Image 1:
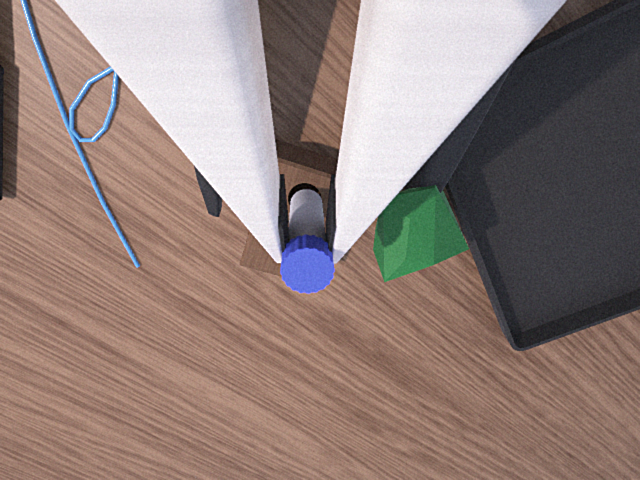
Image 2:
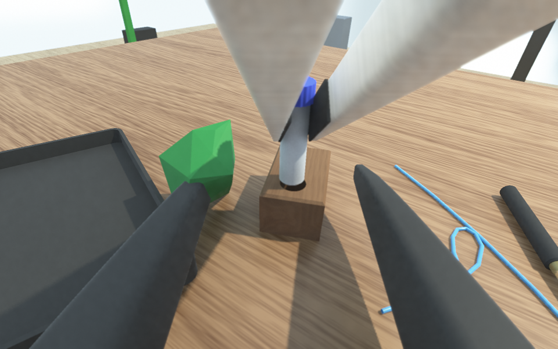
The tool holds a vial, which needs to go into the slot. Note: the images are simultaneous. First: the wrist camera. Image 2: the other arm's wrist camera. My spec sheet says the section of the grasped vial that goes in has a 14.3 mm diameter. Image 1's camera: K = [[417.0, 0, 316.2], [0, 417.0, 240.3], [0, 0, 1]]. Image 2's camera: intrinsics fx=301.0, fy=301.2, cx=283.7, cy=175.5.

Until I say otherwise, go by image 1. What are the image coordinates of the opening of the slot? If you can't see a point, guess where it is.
(304, 198)
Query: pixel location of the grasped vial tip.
(306, 203)
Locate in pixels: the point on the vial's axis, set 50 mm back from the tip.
(307, 261)
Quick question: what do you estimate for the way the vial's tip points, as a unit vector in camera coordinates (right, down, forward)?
[-0.03, -0.48, 0.88]
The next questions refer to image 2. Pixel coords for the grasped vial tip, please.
(291, 178)
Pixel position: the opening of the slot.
(293, 183)
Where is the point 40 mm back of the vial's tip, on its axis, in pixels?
(295, 113)
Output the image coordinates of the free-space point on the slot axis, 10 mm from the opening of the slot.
(294, 168)
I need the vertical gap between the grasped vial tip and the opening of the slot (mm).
2.2 mm
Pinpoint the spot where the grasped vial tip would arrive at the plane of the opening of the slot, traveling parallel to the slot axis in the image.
(291, 181)
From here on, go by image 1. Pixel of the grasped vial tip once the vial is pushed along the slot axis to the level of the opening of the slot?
(306, 201)
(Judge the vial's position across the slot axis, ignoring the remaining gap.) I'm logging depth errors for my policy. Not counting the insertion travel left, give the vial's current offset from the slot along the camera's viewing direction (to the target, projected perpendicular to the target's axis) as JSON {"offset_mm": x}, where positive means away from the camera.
{"offset_mm": 1.2}
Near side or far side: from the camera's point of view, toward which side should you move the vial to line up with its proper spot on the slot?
Near side
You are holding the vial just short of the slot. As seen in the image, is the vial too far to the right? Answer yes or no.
Yes
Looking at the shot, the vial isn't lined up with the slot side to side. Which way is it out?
Right
